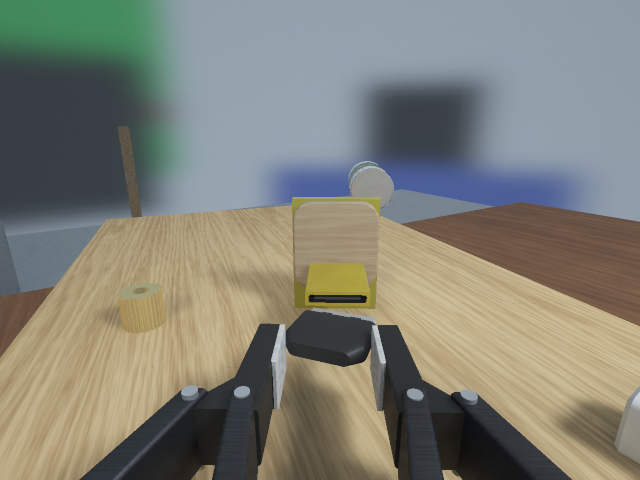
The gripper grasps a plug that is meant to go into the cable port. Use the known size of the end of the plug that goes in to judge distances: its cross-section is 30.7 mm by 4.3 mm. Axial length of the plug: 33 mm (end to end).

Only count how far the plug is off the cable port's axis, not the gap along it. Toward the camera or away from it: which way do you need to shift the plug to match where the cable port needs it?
Away
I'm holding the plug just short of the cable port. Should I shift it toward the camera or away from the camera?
I should shift it away from the camera.
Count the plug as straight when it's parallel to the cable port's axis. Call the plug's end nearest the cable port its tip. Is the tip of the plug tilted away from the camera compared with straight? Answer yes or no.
yes
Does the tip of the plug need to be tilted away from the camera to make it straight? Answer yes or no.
no
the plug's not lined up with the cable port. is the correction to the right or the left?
to the left
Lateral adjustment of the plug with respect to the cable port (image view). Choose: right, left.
Left
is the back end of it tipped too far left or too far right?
left
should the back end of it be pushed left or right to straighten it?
right
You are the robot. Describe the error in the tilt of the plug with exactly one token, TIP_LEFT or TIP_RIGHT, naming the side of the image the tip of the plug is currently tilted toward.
TIP_RIGHT
